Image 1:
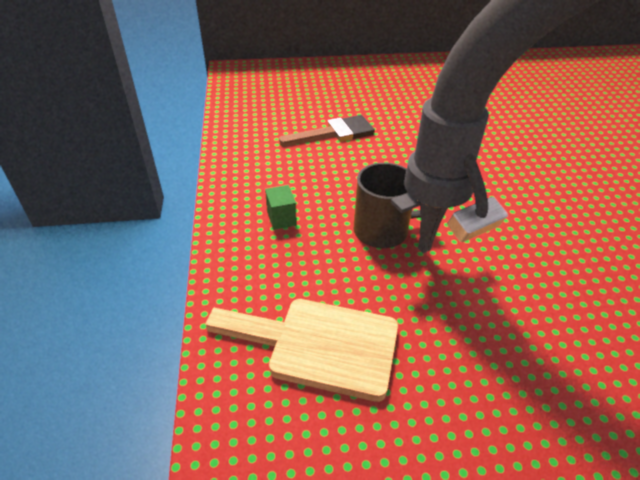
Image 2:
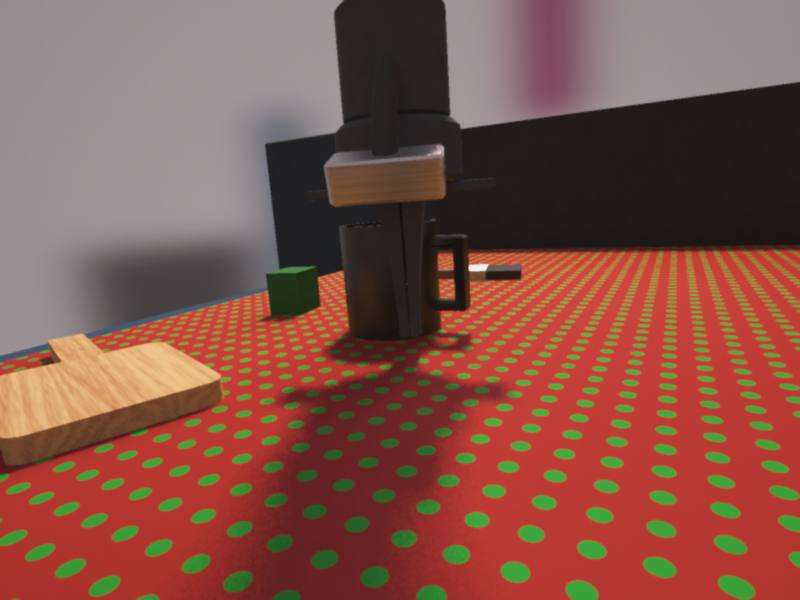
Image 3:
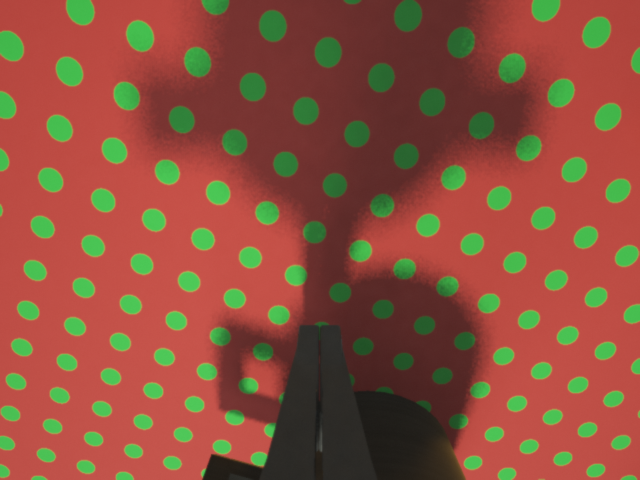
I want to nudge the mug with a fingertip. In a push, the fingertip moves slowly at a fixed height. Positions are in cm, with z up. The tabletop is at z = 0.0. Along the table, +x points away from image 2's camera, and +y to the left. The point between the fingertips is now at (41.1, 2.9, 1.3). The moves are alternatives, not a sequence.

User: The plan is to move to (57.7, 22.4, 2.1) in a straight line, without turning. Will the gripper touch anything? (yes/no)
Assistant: yes

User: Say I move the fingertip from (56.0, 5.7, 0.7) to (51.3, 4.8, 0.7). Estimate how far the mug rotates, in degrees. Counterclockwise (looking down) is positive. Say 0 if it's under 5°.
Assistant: 0
